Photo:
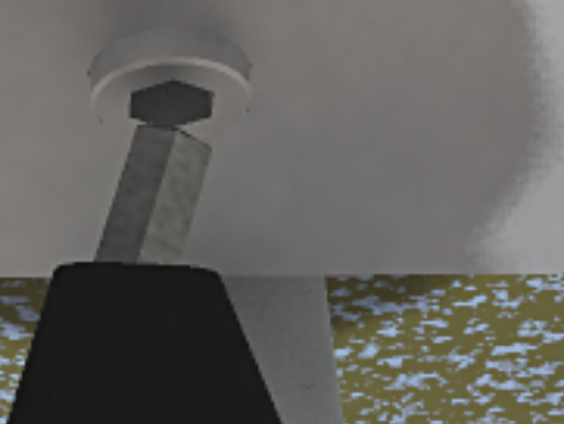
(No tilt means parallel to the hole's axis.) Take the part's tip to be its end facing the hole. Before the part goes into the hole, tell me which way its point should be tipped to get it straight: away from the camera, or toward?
Away
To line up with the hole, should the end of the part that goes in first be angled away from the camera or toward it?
away
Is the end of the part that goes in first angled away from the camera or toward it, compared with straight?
toward
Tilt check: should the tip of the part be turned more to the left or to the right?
left
